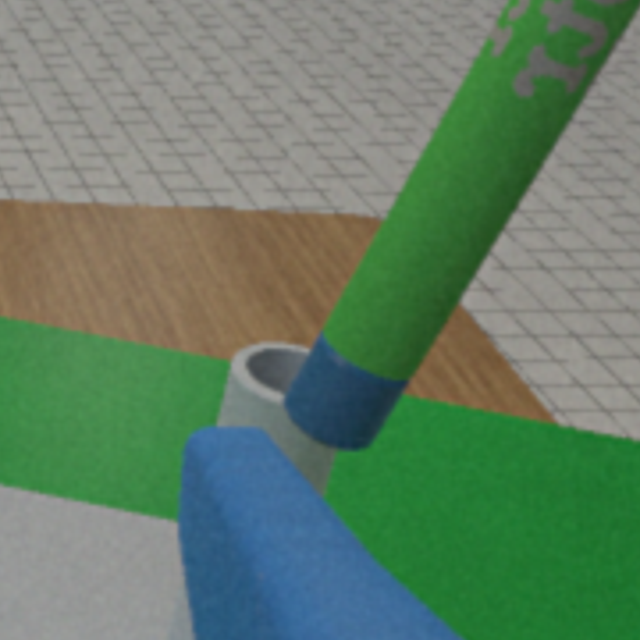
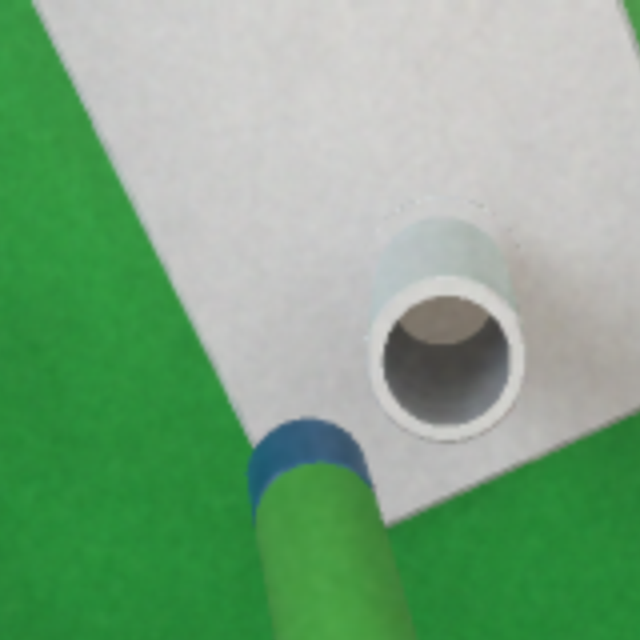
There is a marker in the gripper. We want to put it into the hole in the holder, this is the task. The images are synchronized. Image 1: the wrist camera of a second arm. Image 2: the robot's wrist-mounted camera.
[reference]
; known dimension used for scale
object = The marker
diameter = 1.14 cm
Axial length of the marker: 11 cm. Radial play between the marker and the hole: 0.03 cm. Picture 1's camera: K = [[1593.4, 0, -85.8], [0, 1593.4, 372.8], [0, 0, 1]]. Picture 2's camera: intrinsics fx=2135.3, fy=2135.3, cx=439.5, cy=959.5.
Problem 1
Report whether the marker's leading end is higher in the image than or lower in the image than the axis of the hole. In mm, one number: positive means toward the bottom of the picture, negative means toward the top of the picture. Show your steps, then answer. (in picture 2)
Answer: Leading end at [306, 471], hole at [446, 361]
Gap along the axis ≈ 2.7 mm
Pushed straight in, it lands at [307, 464]
Its miss has a component of 102.8 px toward the bottom of the picture
Scale that way ≈ 10.64 px/mm
Offset = 102.8 / 10.64 = 9.7 mm
Final answer: 9.7
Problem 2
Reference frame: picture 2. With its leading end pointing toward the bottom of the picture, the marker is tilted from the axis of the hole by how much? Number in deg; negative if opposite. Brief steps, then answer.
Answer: Leading end at [306, 471]
30 mm back along its center line: [341, 620]
If it were straight, that would be at [289, 554]
The difference has a component of 69.1 px toward the bottom of the picture
At about 11.76 px/mm, that's 69.1 / 11.76 = 5.9 mm
Its rear end leans asin(5.9 / 30) = 11° that way, so its leading end points toward the top of the picture
Final answer: -11
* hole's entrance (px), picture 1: [293, 372]
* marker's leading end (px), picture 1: [324, 426]
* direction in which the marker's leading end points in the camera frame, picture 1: [-0.33, 0.80, 0.50]
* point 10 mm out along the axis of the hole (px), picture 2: [448, 382]
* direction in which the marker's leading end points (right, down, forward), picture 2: [-0.15, -0.60, 0.79]
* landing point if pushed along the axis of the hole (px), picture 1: [318, 445]
